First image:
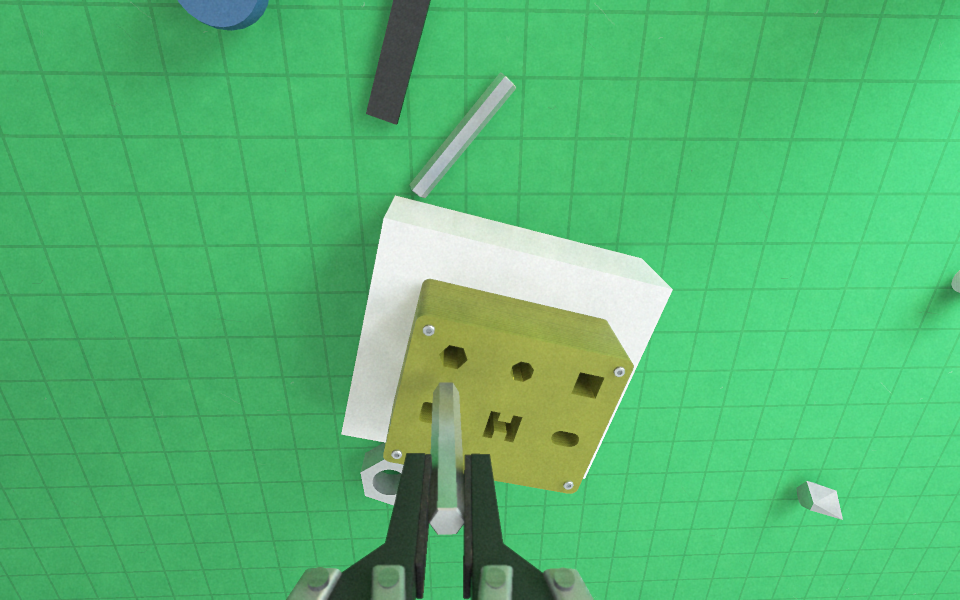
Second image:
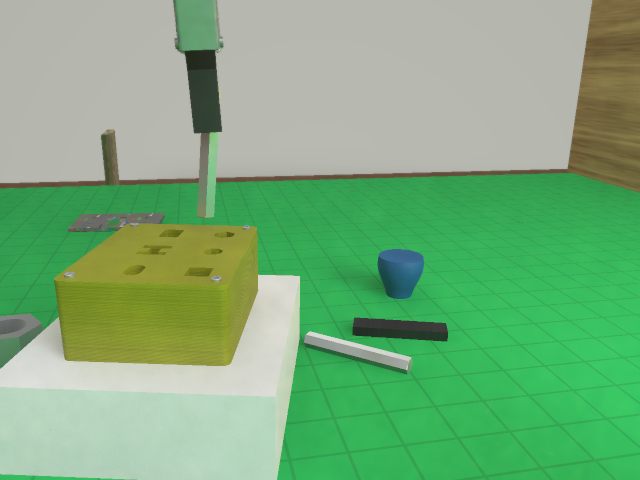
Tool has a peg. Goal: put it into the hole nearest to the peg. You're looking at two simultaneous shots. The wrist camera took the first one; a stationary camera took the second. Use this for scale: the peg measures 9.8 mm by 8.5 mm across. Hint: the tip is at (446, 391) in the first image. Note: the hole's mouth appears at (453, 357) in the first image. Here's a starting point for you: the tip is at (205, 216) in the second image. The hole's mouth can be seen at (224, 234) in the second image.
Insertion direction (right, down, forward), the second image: [-0.02, 0.95, 0.30]
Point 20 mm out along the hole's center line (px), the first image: (452, 386)
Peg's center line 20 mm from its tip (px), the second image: (207, 178)
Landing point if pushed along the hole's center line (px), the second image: (206, 234)
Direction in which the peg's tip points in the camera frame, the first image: [-0.07, -0.33, 0.94]
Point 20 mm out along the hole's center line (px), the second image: (223, 197)
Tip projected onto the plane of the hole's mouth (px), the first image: (446, 377)
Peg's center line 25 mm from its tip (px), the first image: (446, 430)
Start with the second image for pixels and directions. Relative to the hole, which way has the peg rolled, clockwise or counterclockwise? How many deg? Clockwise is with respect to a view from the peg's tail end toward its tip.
Counterclockwise, 13°
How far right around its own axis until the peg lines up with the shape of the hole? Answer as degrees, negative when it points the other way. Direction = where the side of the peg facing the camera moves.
-13
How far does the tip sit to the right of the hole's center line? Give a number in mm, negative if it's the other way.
-9
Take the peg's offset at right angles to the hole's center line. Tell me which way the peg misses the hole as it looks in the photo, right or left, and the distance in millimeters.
Left, 9 millimeters
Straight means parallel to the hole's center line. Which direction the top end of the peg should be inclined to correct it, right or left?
It should be inclined to the left.
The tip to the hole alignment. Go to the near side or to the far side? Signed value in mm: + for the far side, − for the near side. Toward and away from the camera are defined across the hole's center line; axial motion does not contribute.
-3
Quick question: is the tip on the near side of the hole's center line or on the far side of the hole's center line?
Far side
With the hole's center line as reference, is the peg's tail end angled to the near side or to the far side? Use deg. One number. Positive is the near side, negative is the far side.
+1
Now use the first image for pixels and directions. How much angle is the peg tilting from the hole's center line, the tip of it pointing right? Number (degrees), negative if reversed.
-1
